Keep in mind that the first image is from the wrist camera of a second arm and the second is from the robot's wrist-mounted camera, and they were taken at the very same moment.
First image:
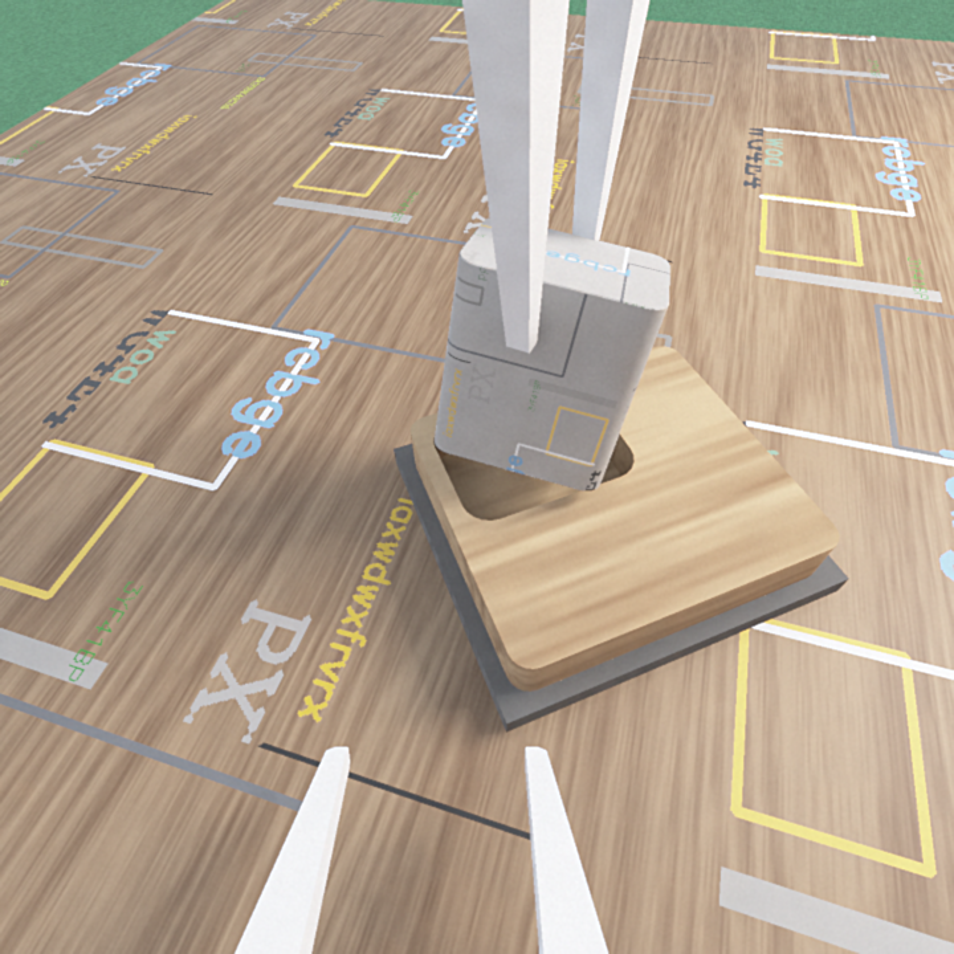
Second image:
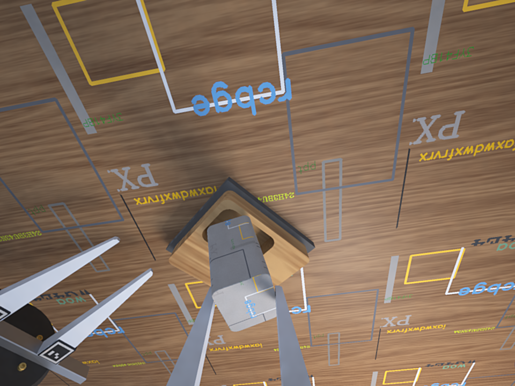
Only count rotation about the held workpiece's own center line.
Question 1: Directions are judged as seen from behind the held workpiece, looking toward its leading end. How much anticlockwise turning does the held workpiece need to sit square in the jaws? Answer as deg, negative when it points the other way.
-11
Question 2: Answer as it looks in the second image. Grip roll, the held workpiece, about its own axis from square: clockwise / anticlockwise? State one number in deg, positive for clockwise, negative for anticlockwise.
-11
